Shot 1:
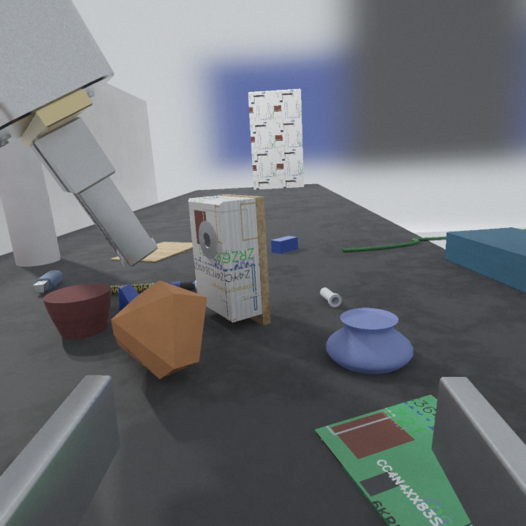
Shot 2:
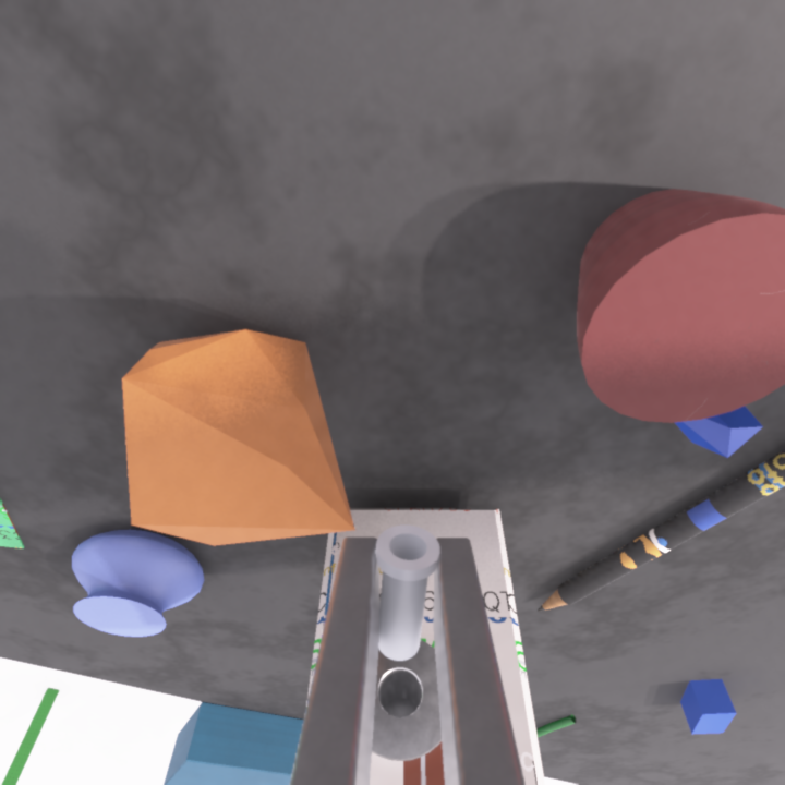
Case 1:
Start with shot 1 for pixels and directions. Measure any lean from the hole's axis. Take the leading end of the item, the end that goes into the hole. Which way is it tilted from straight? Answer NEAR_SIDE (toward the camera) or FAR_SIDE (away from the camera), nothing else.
NEAR_SIDE
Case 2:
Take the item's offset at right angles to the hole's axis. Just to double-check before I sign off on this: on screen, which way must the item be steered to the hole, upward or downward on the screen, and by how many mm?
Downward, 2.8 mm
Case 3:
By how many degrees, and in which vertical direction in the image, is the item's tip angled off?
14° up
